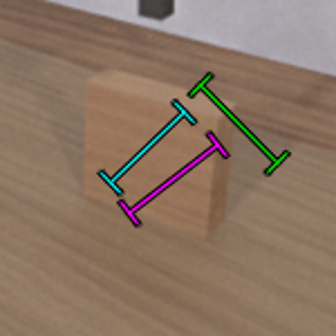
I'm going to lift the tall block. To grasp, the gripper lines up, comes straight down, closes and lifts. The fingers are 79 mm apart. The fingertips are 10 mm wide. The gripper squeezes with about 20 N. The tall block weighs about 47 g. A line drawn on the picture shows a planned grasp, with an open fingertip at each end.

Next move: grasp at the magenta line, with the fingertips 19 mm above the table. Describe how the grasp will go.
It's held firmly, and lifts cleanly.
